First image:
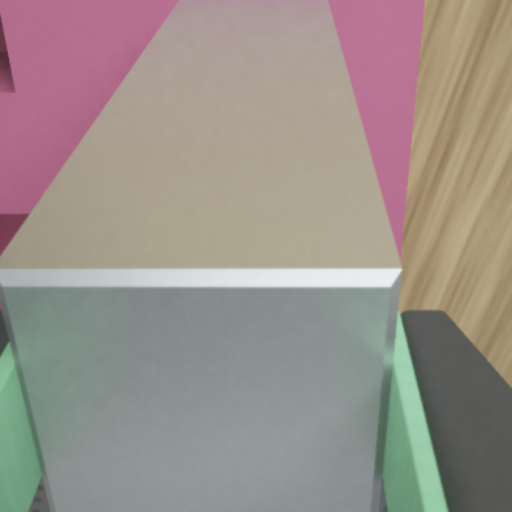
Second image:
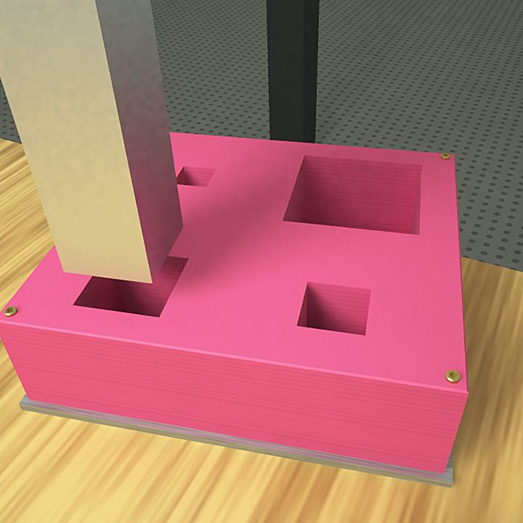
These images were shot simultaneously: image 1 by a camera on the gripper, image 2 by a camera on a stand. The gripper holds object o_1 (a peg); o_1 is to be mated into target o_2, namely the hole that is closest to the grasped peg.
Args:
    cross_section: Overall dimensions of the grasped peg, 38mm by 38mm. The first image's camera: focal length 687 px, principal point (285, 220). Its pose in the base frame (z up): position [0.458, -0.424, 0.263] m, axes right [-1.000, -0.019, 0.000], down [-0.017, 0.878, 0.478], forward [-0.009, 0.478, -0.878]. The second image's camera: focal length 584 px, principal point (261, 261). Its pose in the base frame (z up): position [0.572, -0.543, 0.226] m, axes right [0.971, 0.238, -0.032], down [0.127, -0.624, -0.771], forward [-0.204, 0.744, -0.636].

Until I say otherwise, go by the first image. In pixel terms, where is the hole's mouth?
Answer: (259, 49)
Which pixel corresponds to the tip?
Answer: (256, 64)
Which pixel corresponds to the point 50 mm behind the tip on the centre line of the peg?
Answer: (247, 129)
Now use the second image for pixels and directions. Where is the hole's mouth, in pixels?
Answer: (133, 280)
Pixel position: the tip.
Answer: (126, 250)
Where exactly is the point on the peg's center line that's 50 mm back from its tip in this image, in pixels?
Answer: (102, 144)
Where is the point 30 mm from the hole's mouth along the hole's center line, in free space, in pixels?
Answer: (120, 225)
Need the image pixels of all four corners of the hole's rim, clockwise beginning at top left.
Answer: (110, 248), (188, 258), (159, 317), (72, 305)
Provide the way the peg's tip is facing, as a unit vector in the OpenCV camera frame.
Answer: [0.03, 0.77, 0.64]
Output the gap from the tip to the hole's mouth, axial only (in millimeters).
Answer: 17.0 mm
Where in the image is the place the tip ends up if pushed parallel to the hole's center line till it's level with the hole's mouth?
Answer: (133, 280)
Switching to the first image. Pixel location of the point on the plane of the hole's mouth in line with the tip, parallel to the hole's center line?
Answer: (258, 49)
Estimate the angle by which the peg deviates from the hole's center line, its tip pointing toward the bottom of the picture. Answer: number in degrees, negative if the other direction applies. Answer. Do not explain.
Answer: 0
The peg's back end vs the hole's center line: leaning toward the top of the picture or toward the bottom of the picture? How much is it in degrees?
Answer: 0°
